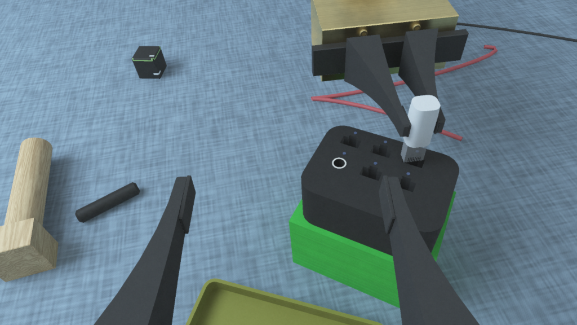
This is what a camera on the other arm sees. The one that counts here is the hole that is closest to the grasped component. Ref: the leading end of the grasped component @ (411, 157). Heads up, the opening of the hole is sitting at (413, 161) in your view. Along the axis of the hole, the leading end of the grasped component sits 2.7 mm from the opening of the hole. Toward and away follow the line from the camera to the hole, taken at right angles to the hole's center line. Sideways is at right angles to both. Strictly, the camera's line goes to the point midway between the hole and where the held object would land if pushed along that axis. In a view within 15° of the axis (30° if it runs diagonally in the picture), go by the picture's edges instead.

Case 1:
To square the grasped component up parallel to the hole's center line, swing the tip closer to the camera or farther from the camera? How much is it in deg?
0 degrees

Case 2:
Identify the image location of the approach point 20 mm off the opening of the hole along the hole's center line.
(419, 137)

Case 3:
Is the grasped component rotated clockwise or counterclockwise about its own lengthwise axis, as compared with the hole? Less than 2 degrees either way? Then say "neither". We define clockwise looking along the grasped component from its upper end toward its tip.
Counterclockwise

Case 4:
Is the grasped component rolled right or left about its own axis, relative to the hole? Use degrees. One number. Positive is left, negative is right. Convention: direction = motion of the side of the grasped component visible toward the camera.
-32

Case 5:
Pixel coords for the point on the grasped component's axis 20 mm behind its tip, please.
(417, 133)

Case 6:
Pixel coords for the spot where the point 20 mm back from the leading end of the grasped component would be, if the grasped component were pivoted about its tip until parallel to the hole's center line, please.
(417, 133)

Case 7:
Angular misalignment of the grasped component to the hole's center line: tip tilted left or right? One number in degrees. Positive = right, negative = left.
0

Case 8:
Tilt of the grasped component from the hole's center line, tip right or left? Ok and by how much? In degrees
0 degrees

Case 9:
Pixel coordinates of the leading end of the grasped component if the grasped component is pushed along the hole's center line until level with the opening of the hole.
(411, 160)

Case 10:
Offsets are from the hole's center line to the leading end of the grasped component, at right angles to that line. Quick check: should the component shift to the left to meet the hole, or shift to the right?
It should shift to the right.

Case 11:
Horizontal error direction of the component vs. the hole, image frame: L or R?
L

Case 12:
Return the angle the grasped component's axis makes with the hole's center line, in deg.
0

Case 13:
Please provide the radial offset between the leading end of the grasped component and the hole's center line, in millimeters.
1.4
